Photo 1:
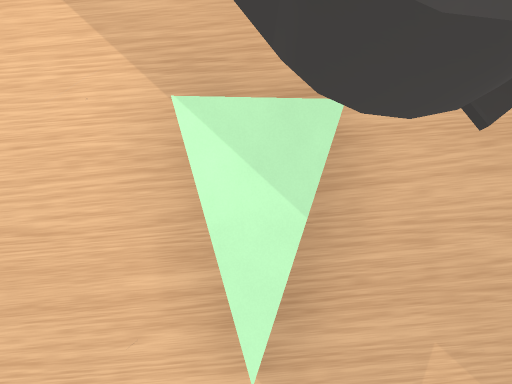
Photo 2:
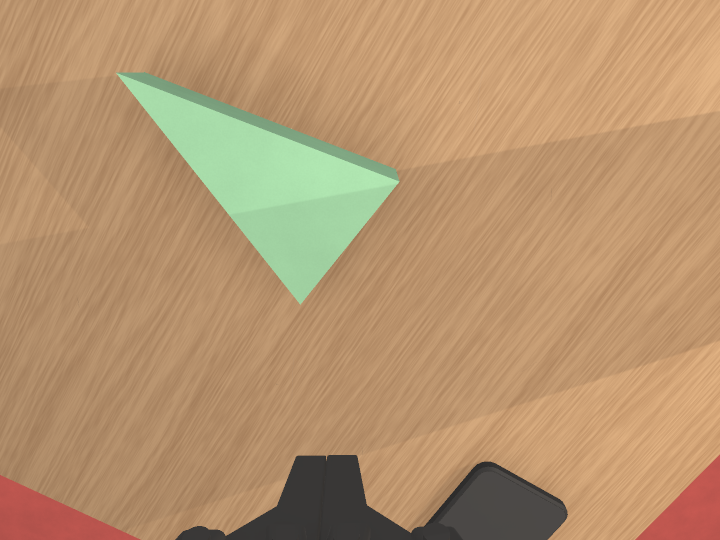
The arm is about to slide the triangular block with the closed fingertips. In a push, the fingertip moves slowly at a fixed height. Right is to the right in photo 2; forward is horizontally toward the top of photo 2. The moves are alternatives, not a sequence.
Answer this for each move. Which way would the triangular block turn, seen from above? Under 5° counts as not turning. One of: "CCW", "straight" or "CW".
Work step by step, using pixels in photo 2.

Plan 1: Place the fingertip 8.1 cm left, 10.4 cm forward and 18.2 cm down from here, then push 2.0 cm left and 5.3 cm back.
Center of mass: (280, 184)
Path: (170, 18) to (140, 137)
Looking along the push, its line passes 7.1 cm right of the center of mass.
Pushing on the right turns it counterclockwise.
Answer: CCW

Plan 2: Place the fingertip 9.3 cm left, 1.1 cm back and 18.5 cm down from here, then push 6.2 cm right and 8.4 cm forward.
Center of mass: (280, 184)
Path: (171, 256) to (282, 89)
Looking along the push, its line passes 2.5 cm left of the center of mass.
Pushing on the left turns it clockwise.
Answer: CW
